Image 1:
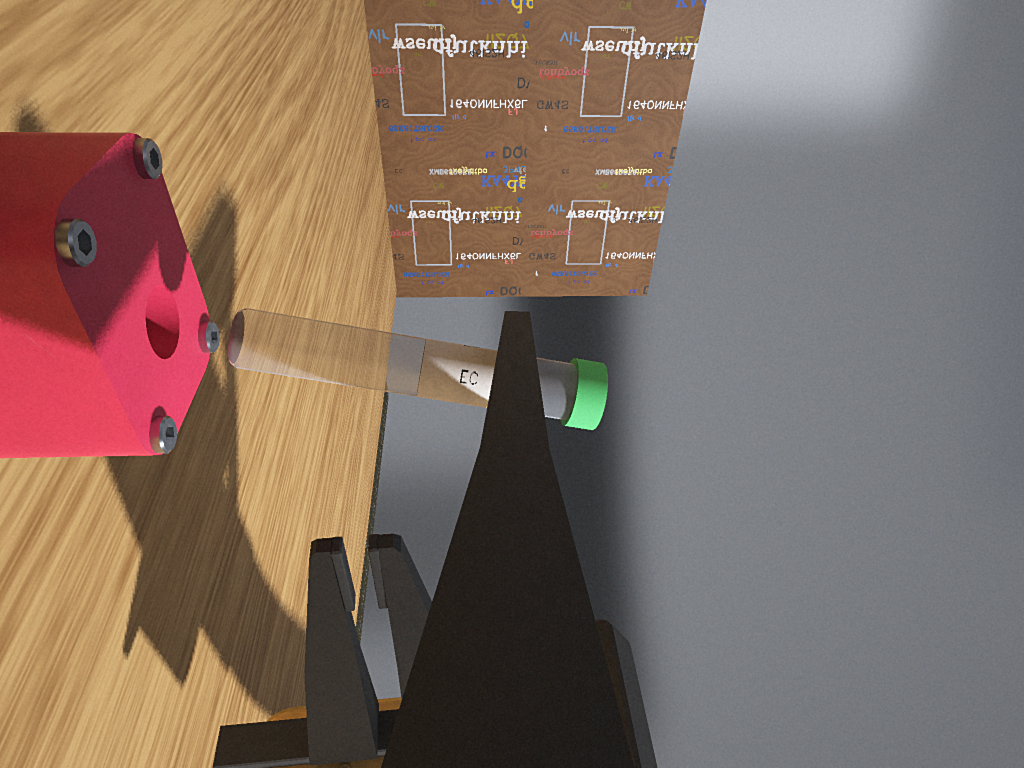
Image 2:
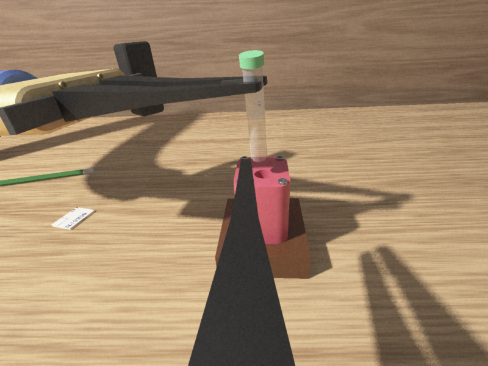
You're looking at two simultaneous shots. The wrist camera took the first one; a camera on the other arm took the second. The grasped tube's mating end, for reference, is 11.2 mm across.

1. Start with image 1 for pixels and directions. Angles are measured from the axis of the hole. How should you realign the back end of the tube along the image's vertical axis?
Tilt it up
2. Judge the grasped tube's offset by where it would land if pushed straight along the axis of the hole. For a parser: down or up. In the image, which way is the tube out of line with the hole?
down
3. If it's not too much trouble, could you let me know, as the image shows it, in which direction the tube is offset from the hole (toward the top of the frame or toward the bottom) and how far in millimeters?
Toward the bottom of the frame, 3 mm
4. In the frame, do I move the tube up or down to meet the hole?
up
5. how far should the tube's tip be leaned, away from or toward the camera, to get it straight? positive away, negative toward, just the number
+5°
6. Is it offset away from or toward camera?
Toward
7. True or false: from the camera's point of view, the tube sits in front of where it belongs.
True
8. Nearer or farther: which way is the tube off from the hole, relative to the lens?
Nearer
